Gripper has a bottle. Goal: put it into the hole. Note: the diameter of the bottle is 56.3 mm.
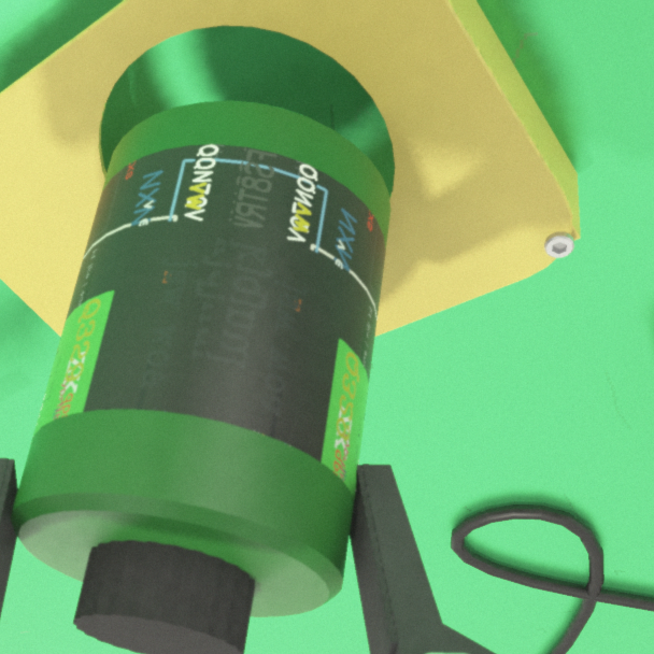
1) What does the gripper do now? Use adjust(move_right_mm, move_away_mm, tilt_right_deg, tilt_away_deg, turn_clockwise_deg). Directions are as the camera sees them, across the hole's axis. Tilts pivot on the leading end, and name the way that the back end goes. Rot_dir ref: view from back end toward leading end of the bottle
adjust(-2.8, -0.2, -5, -15, 0)
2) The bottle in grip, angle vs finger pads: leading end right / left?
Right
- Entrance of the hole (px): [242, 168]
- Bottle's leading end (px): [248, 195]
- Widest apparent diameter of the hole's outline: 300 px
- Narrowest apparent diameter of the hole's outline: 252 px
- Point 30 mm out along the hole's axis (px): [212, 262]
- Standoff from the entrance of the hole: 7.4 mm
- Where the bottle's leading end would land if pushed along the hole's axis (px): [255, 173]
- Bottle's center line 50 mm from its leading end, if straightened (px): [193, 372]
